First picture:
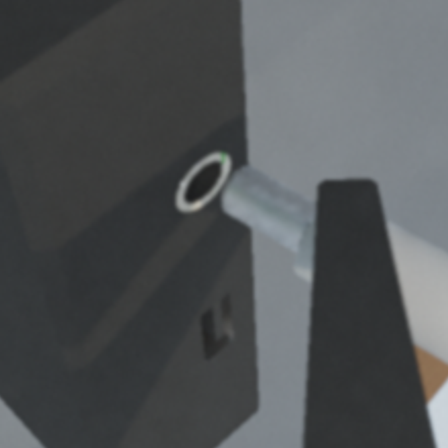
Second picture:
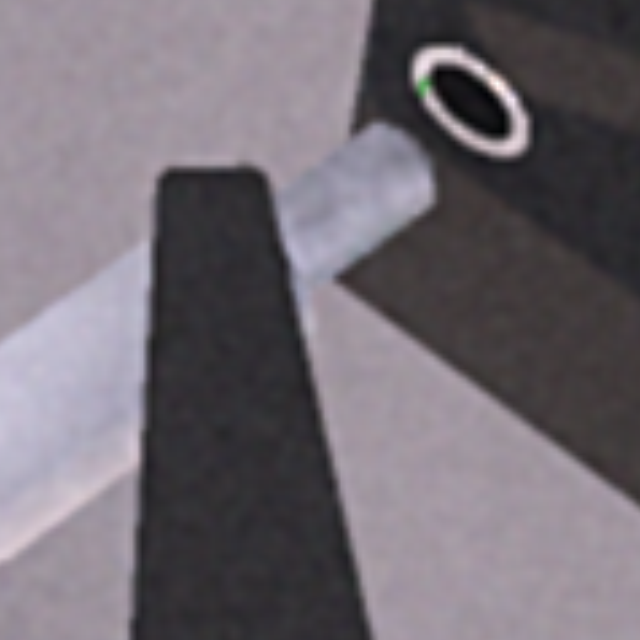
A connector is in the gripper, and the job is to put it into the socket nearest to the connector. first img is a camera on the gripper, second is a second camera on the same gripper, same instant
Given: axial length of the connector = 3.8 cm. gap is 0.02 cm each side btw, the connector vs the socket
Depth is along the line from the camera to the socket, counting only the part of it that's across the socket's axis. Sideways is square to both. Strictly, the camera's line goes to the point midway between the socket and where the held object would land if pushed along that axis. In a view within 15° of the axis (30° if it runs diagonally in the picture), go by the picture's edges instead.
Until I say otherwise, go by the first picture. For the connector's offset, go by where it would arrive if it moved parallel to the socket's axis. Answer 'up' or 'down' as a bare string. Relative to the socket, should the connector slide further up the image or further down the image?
down
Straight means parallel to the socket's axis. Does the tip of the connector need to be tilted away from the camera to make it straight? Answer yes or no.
yes
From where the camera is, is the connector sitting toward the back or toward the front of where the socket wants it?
front
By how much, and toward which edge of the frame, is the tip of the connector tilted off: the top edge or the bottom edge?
10° toward the bottom edge
